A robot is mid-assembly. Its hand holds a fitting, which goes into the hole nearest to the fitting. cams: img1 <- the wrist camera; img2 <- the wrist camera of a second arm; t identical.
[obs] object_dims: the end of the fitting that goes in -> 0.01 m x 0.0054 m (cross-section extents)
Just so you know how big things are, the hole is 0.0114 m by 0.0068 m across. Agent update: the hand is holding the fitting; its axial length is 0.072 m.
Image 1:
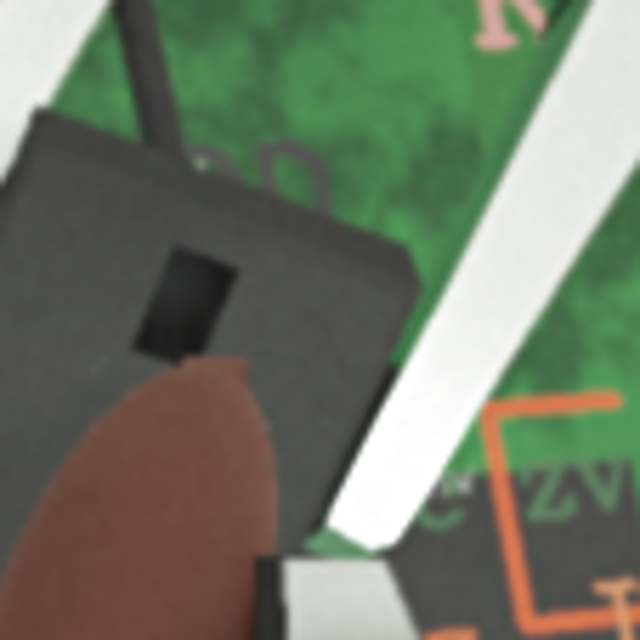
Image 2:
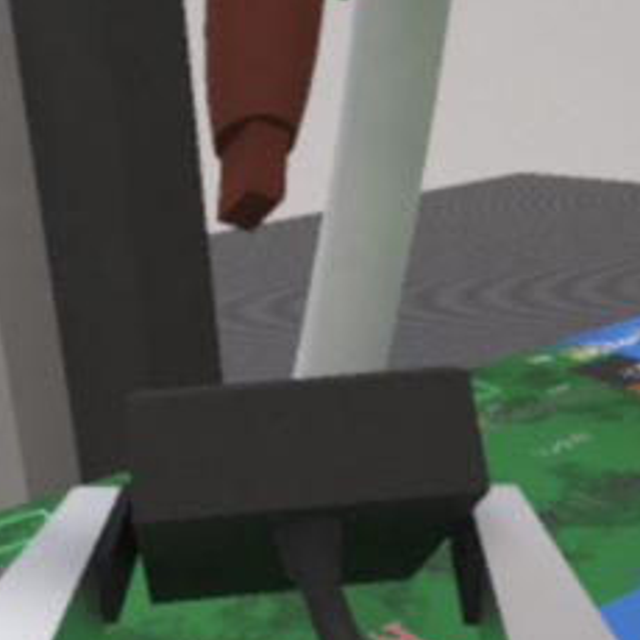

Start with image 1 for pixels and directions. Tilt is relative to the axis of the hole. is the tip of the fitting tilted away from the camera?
yes
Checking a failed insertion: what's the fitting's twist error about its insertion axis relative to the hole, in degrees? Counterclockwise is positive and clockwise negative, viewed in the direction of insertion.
23°
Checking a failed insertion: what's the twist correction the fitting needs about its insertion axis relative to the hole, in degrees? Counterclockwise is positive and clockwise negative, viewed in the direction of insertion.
-23°
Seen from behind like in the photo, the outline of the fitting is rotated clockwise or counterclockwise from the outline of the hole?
counterclockwise
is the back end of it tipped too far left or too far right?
left
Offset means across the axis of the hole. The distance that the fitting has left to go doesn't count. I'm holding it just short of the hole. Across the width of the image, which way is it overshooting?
To the right.
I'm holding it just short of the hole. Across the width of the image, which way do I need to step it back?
To the left.
